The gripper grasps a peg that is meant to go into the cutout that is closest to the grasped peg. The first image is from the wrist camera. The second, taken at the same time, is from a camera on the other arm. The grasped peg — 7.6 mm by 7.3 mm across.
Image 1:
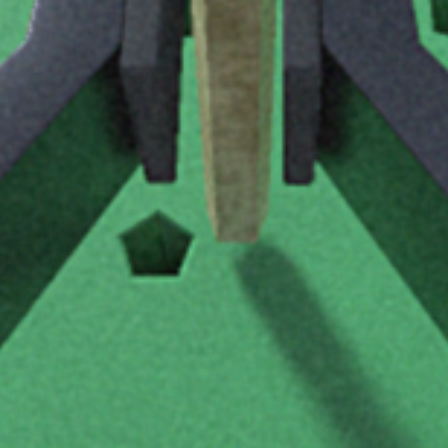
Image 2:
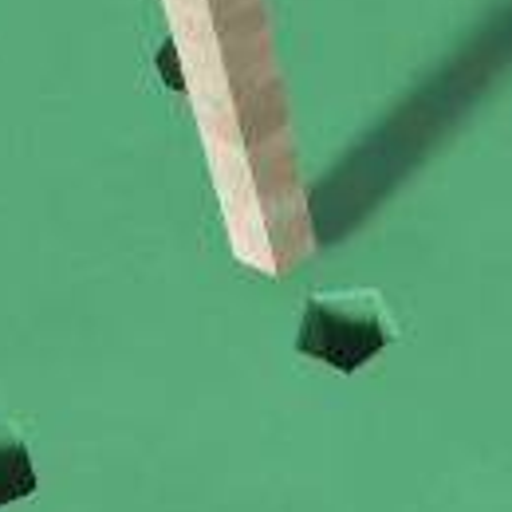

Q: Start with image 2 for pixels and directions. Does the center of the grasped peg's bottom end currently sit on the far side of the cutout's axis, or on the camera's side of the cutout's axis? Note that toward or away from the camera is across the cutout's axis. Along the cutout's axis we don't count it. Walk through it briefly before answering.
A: Image 2: tip at (276, 243), cutout at (346, 327)
Image 1: tip at (237, 218), cutout at (156, 248)
Let g be the gap along the axis, d the offset away from image 2's camera, and s the offset to the right in image 2
s ≈ -4.4 mm
In image 2 it looks 9.1 mm out along the axis: 0.6 g + 0.8 d + 0.02 s = 9.1
In image 1 it looks 10.4 mm across the axis (right is positive): 0.92 d - 0.4 s = 10.4
Solving: g = 2.8 mm, d = 9.4 mm
=> Far side
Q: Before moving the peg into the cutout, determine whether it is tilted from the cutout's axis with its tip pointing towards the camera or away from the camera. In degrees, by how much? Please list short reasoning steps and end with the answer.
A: If it were straight, the peg would be seen about 40° from end-on
It's seen about 42° from end-on
Its back end leans 42 - 40 = 2° away from the camera, so its tip points towards the camera
=> Towards, 2°
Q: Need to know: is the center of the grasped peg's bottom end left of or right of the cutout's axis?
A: Left
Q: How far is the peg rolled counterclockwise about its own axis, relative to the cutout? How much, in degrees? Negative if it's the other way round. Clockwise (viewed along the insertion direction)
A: -1
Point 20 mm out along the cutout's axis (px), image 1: (140, 176)
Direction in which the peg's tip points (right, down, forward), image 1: [-0.02, 0.60, 0.80]
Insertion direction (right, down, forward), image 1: [0.00, 0.61, 0.79]
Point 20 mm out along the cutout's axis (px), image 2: (313, 184)
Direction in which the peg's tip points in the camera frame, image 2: [0.03, 0.53, 0.85]
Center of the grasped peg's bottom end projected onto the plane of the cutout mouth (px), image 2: (281, 262)
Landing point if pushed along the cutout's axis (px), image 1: (238, 227)
